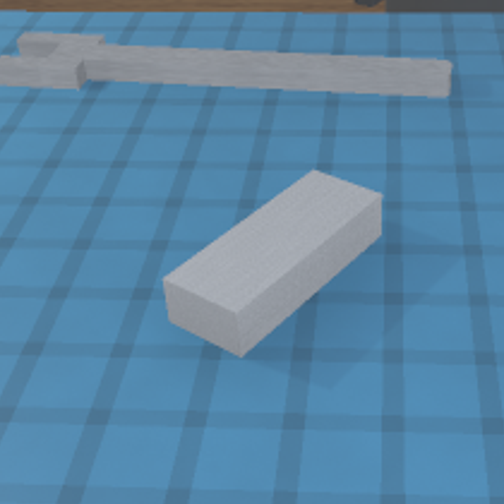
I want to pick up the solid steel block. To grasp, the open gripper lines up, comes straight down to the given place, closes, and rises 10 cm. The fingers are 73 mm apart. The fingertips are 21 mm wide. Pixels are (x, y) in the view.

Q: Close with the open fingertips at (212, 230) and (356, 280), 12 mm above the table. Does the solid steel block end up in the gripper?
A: Yes.
